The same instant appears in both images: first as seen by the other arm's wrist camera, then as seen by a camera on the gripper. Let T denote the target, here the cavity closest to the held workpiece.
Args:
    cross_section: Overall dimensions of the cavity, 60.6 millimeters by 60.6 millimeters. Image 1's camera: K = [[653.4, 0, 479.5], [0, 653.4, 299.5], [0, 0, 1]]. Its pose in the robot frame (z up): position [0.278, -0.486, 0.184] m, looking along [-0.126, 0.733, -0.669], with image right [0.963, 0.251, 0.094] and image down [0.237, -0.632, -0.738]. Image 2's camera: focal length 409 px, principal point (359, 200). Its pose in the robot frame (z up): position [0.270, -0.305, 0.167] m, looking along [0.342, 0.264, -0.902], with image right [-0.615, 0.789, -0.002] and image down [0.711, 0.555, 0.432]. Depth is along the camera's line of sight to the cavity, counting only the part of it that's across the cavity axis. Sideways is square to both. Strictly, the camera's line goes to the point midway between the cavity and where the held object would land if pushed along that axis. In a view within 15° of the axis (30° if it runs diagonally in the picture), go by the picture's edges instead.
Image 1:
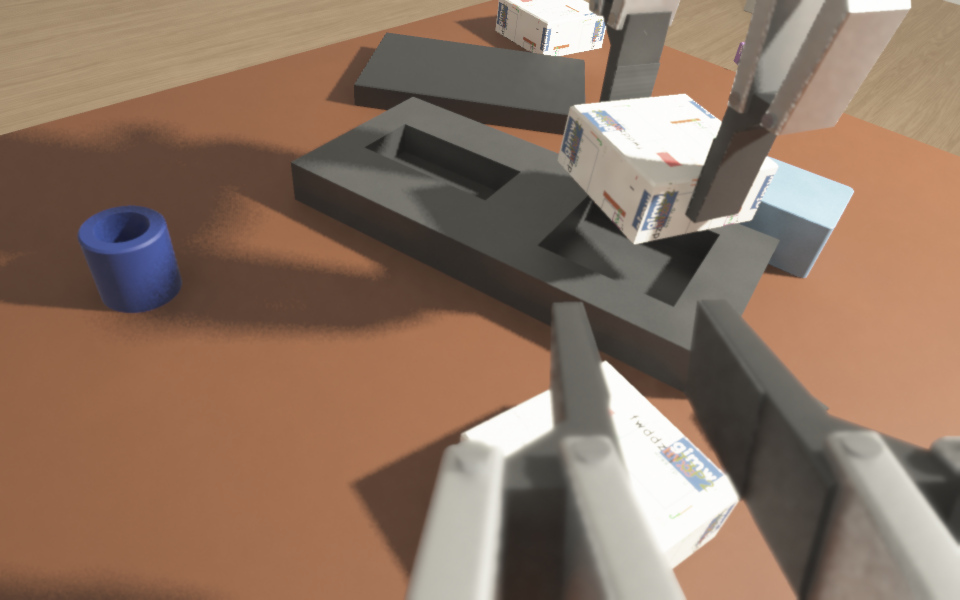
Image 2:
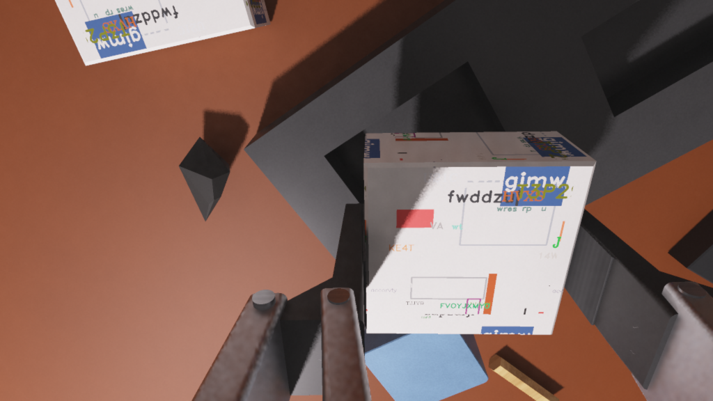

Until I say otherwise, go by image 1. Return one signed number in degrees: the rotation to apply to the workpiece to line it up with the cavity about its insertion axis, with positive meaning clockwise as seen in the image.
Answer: -33

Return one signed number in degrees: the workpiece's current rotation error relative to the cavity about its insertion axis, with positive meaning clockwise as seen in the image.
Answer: 33

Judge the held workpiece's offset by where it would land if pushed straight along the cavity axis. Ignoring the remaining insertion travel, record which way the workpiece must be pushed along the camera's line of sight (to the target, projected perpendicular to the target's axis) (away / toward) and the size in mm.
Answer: Toward, 5.7 mm

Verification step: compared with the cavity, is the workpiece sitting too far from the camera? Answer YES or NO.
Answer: YES

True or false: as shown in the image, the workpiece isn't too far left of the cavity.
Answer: True

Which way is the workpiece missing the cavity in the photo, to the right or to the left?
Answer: It's missing it to the right.

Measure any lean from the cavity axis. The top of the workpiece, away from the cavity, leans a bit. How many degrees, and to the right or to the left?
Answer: 2° to the right

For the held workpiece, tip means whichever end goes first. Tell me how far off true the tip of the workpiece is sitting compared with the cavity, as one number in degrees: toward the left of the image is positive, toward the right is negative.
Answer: 2°
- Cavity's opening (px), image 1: (631, 239)
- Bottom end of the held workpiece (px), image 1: (651, 191)
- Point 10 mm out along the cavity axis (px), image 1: (637, 220)
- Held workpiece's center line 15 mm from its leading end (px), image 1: (662, 160)
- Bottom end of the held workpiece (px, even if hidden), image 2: (452, 214)
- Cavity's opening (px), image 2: (434, 176)
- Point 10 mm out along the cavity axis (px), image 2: (438, 186)
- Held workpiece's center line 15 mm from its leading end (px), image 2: (460, 237)
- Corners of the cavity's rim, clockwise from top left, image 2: (323, 155), (467, 61), (539, 195), (407, 267)
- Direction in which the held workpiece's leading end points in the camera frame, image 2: [0.03, -0.45, 0.89]
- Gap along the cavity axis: 21.8 mm
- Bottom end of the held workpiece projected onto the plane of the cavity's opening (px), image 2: (440, 188)
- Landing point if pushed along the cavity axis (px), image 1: (637, 233)

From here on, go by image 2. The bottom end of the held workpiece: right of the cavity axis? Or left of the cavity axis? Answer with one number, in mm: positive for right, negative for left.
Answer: 0.5

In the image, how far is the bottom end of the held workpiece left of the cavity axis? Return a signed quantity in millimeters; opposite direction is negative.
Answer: -0.5

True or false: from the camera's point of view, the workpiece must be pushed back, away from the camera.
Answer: False
